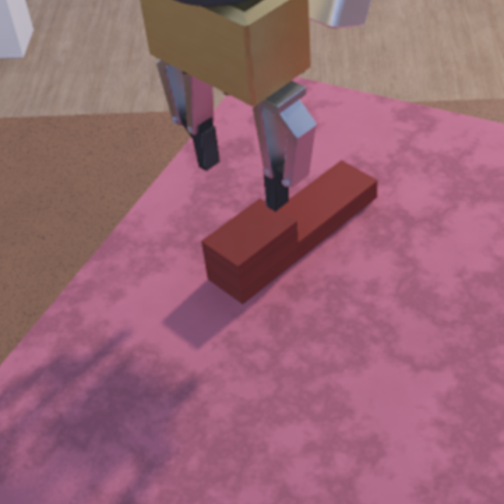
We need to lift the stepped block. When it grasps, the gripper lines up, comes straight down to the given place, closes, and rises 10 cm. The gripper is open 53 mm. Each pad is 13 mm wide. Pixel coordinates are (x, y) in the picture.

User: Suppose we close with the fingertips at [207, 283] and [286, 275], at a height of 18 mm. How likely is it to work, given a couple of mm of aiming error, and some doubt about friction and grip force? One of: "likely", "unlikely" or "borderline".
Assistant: unlikely
